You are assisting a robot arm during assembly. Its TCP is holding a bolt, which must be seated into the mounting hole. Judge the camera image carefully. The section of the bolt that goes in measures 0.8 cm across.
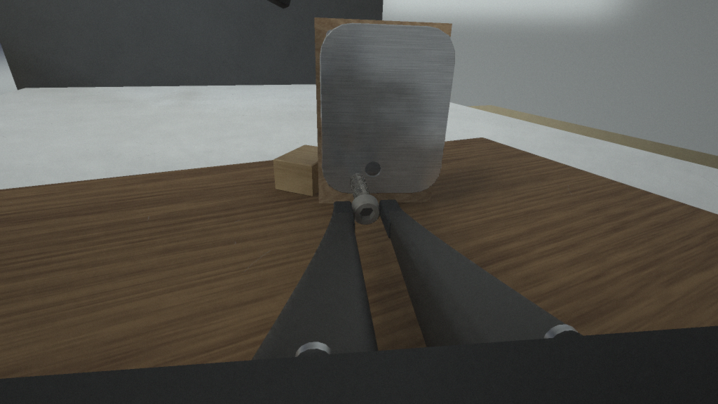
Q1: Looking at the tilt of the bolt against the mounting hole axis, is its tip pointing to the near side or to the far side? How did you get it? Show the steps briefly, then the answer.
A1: If it were straight, the bolt would be seen about 22° from end-on
It's seen about 29° from end-on
Its tail end leans 29 - 22 = 7° to the far side, so its tip points to the near side
=> near side
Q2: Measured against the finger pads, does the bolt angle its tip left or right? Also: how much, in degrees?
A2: left, 3°
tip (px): (357, 180)
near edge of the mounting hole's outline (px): (371, 162)
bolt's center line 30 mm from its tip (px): (366, 211)
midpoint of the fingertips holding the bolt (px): (365, 208)
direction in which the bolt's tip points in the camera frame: [-0.15, -0.49, 0.86]
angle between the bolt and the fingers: 13°
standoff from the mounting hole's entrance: 7.6 mm
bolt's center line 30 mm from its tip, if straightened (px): (362, 205)
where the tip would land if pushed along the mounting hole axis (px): (356, 174)
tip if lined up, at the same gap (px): (374, 174)
